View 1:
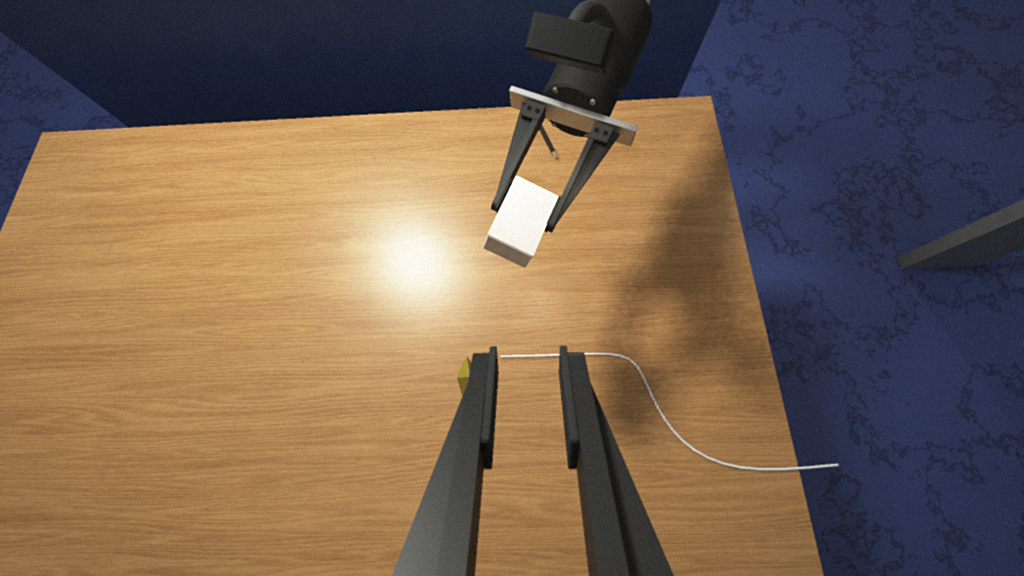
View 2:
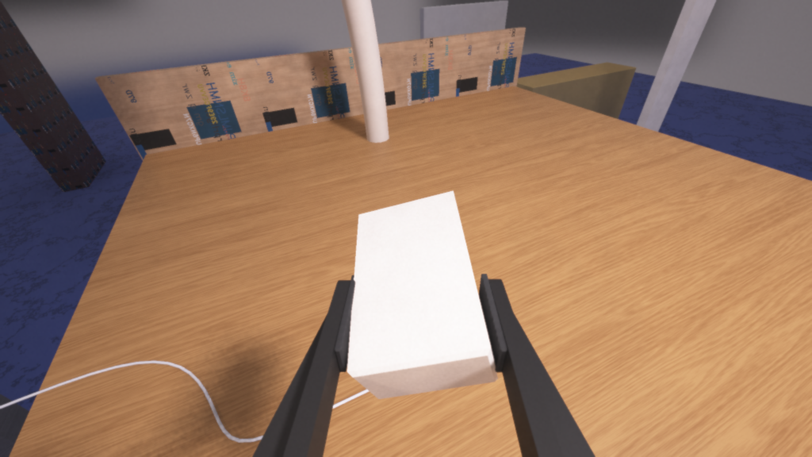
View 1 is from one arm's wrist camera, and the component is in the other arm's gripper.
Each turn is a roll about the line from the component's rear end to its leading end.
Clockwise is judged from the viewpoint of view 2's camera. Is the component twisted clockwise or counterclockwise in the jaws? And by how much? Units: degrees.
counterclockwise, 14°
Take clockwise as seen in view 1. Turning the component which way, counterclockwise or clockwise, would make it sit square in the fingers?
counterclockwise
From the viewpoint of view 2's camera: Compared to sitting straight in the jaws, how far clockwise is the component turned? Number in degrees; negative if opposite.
-14
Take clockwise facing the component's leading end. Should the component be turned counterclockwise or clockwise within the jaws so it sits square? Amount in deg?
counterclockwise, 14°
